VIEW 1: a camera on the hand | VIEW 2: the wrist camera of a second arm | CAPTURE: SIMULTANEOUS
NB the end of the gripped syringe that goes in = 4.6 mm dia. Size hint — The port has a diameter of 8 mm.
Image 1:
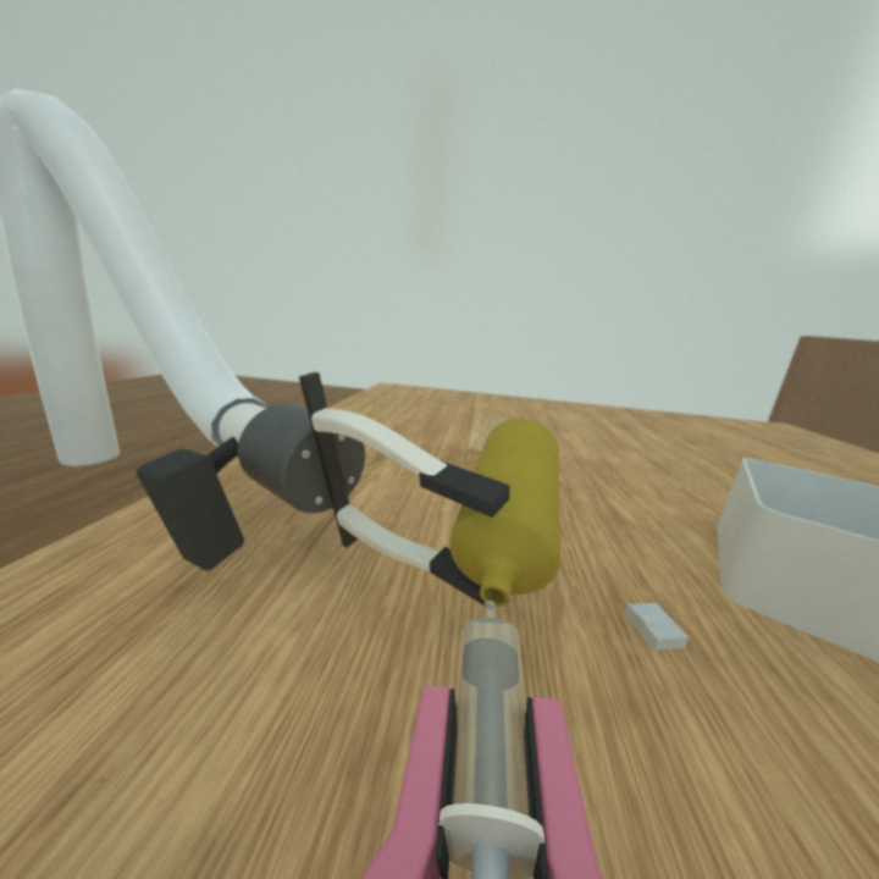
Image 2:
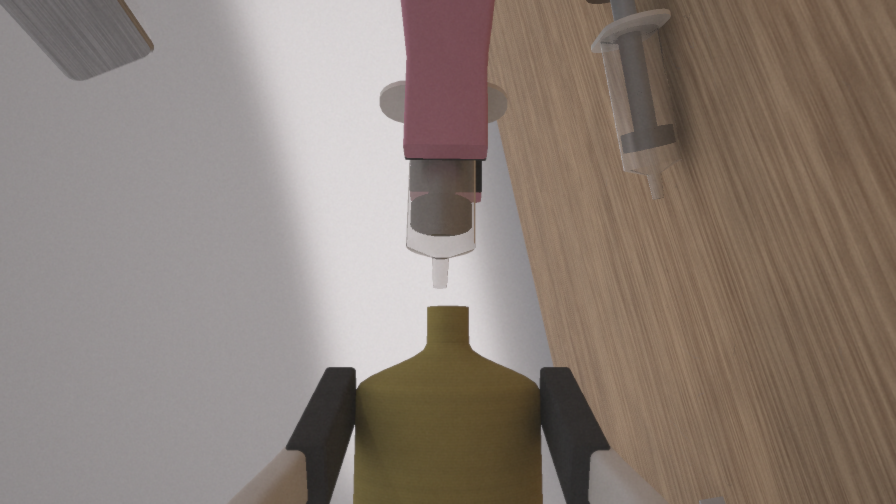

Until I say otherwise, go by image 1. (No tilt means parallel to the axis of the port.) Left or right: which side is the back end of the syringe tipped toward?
Right
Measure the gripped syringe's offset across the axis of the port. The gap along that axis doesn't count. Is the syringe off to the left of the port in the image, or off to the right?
It's off to the left.
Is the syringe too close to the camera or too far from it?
Too close
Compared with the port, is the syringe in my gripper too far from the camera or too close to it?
It's too close to the camera.
